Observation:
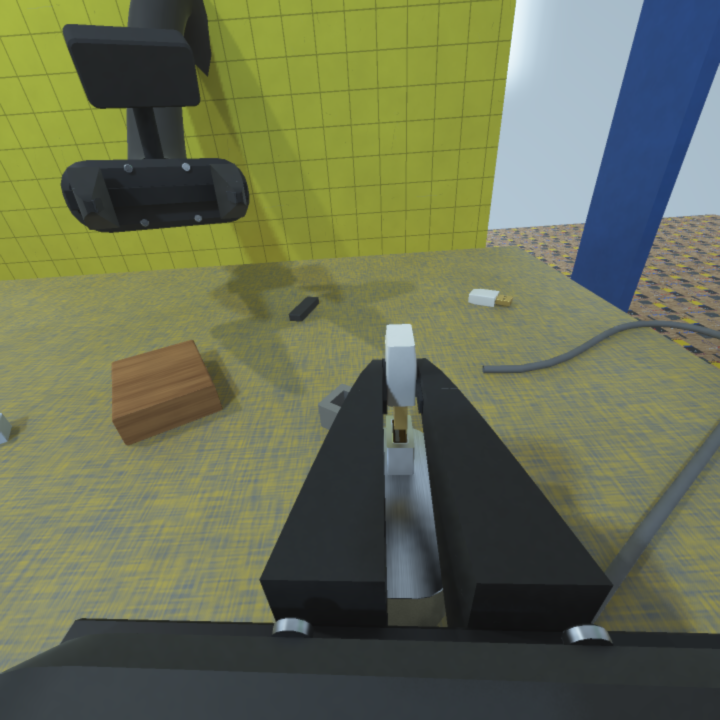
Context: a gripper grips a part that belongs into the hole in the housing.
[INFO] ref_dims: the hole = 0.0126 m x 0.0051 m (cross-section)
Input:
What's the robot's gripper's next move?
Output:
It's lined up and straight, so guide it straight in.
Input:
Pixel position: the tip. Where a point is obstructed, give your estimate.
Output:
(400, 418)
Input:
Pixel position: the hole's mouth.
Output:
(399, 430)
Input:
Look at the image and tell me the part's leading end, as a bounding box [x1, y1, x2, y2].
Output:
[393, 407, 407, 430]
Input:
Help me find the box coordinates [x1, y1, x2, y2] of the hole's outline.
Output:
[392, 419, 407, 443]
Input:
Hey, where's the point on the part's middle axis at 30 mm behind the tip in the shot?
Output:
(400, 346)
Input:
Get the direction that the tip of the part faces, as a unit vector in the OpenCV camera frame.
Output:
[0.06, 0.85, 0.53]
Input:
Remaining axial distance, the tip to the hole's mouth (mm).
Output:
5.9 mm
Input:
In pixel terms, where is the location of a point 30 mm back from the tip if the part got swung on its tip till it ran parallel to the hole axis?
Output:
(400, 346)
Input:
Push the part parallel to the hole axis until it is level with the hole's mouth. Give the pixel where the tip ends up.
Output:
(400, 430)
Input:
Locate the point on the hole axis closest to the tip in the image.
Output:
(399, 418)
